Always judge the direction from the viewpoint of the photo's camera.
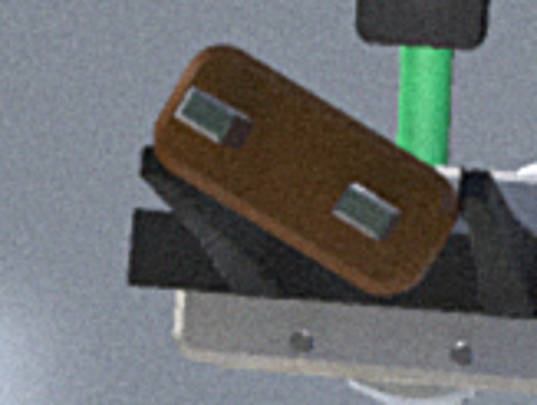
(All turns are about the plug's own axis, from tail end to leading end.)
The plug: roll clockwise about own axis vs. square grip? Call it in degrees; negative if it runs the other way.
+27

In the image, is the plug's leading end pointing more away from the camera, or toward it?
toward
